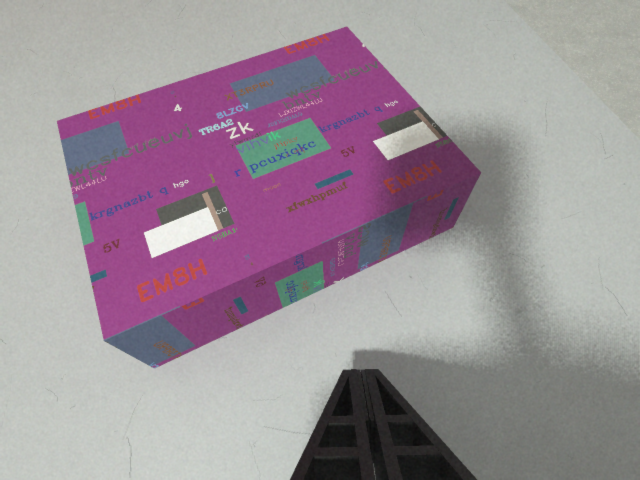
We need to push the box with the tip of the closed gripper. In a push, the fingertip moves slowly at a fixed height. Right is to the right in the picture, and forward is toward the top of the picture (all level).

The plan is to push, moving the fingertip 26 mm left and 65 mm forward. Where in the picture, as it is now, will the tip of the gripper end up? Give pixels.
(288, 222)

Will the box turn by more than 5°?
No.

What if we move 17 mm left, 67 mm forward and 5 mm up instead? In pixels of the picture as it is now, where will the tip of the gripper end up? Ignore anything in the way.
(310, 211)
